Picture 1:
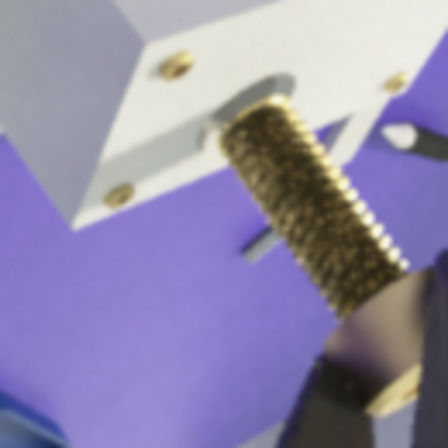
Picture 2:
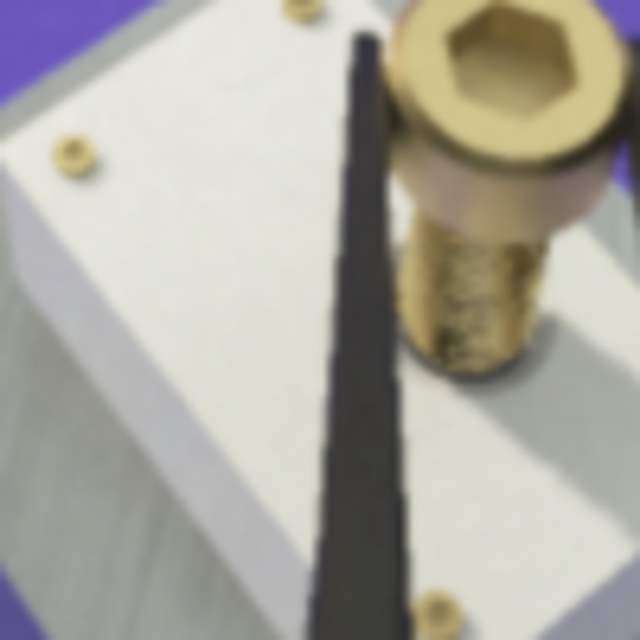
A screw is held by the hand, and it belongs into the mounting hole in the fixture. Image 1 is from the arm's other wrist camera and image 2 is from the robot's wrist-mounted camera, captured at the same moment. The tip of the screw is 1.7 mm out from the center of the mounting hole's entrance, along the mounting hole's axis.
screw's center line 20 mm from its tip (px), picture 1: [335, 240]
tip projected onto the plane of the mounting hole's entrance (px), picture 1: [244, 112]
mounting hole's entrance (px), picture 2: [464, 307]
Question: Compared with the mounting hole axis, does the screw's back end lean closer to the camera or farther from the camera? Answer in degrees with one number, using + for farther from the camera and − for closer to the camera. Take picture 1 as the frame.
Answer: 1
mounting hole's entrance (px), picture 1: [247, 113]
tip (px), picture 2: [466, 309]
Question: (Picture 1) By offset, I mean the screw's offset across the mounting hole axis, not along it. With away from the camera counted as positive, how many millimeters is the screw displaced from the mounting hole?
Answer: -0.9 mm
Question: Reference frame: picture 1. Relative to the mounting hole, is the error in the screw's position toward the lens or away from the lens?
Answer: Toward the lens
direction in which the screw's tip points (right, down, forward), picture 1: [-0.57, -0.79, 0.22]
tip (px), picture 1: [251, 121]
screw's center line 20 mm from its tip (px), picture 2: [486, 199]
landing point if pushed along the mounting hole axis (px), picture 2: [465, 318]
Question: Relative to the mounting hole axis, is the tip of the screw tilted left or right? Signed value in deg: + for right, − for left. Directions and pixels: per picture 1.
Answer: 2
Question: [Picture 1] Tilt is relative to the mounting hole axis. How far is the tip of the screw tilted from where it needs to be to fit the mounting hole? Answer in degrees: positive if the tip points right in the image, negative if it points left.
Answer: +2°
